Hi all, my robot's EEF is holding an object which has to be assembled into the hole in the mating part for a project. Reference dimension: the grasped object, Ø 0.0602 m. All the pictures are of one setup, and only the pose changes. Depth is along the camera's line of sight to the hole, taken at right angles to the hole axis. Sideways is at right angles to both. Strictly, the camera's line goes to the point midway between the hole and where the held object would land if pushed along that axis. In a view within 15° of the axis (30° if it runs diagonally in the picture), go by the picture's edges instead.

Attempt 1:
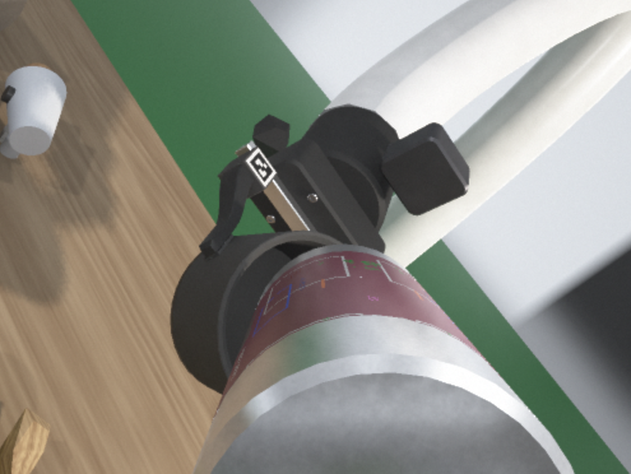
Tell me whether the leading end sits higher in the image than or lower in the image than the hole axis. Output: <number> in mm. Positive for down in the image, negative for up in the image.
+0.7
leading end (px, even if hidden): (343, 333)
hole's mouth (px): (304, 323)
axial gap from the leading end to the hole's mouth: 25.2 mm

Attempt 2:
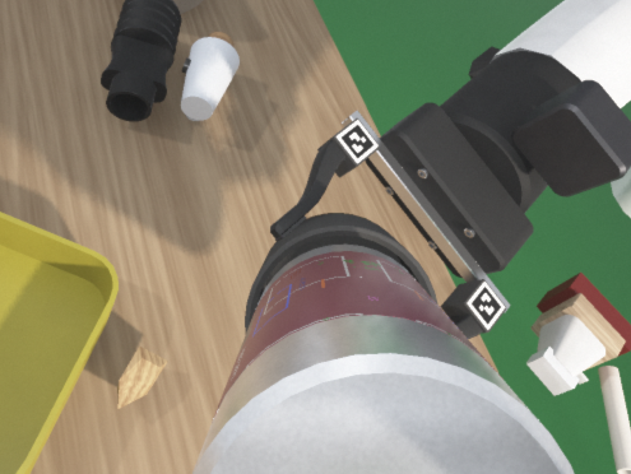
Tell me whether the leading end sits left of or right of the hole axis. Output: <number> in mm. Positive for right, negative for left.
-0.4
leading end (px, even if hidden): (343, 333)
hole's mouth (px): (342, 323)
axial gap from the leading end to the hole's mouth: 11.4 mm

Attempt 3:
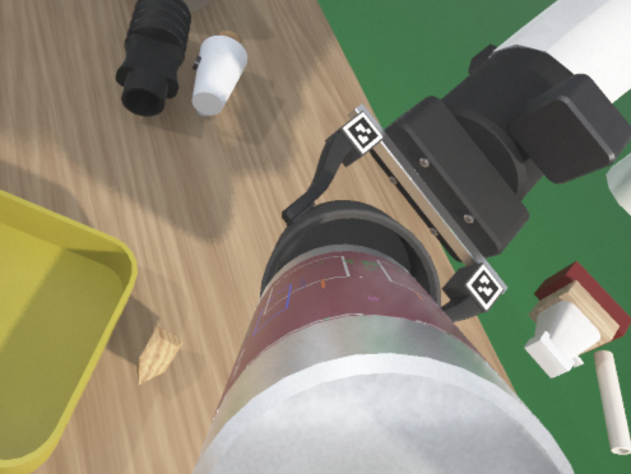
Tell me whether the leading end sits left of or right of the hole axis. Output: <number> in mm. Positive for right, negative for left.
-4.3
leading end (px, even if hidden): (343, 333)
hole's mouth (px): (350, 299)
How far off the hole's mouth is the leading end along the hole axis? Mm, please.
Unclear from nearly end-on: roughly 21 to 45 mm. A side view would help.

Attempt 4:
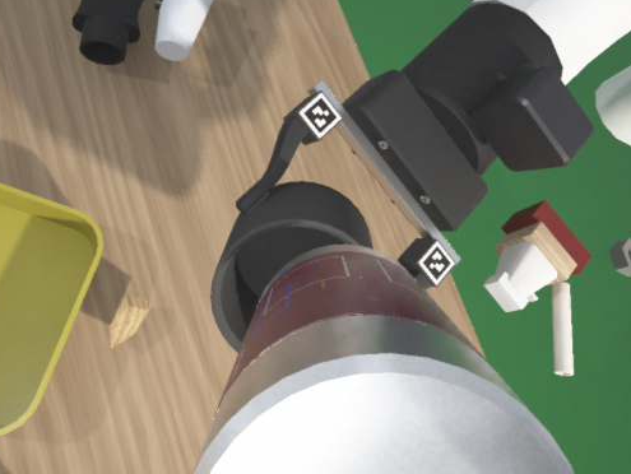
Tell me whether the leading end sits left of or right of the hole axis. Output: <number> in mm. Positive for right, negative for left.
+16.9
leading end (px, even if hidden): (343, 333)
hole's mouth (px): (296, 300)
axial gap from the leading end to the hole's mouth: 36.7 mm

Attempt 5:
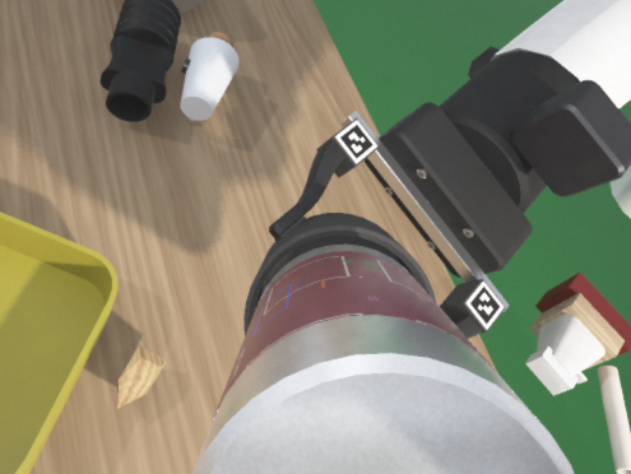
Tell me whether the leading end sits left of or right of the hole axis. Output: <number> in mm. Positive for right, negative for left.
0.0
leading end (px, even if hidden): (343, 333)
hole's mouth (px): (341, 322)
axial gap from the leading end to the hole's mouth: 11.9 mm

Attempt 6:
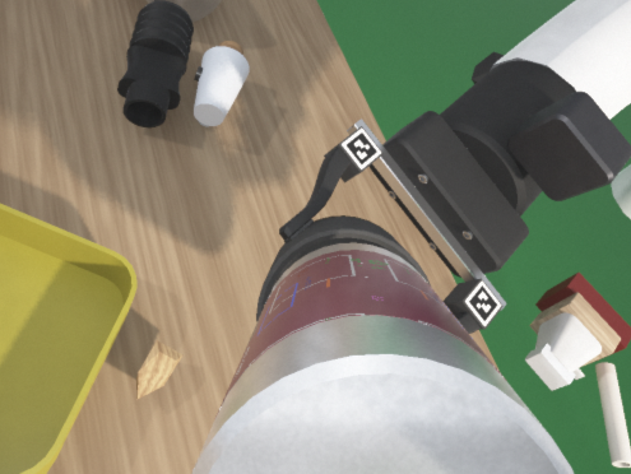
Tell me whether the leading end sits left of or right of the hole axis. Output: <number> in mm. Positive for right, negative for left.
+0.9
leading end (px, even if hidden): (351, 331)
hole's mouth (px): (346, 319)
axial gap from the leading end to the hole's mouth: 26.9 mm

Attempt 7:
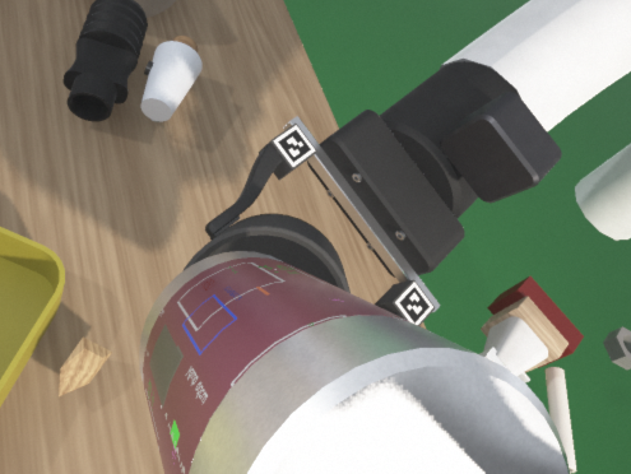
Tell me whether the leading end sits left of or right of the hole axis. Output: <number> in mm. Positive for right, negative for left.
-5.5
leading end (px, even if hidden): (235, 343)
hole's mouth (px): (261, 318)
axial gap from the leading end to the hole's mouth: 29.9 mm

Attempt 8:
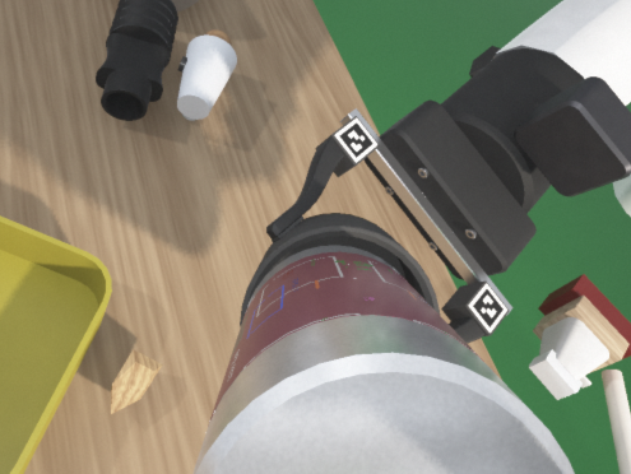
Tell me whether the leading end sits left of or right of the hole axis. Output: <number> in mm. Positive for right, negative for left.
-2.8
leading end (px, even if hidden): (333, 334)
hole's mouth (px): (340, 326)
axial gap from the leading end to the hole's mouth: 5.6 mm
